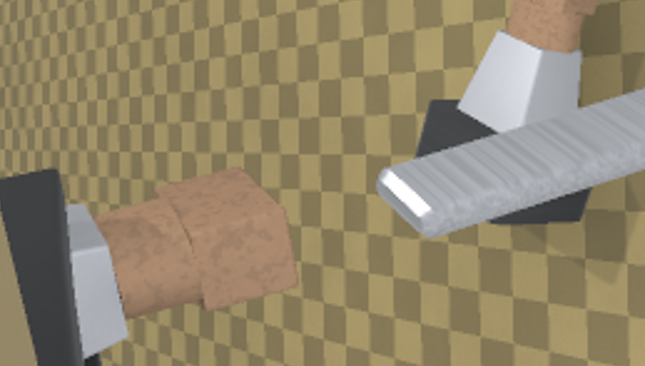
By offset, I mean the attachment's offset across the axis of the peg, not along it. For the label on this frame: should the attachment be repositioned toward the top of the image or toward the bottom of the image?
Bottom
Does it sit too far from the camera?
Yes.
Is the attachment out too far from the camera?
Yes
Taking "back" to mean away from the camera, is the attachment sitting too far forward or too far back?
too far back
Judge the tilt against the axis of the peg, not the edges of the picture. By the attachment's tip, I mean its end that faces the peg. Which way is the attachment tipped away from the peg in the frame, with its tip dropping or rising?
dropping
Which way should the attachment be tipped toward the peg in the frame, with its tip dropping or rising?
rising
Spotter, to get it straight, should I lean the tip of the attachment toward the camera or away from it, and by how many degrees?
Away from the camera, 7.2°
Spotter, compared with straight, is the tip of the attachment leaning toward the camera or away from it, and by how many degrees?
Toward the camera, 7.2°
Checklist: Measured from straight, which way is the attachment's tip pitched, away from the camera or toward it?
The tip is pitched 7.2° toward the camera.
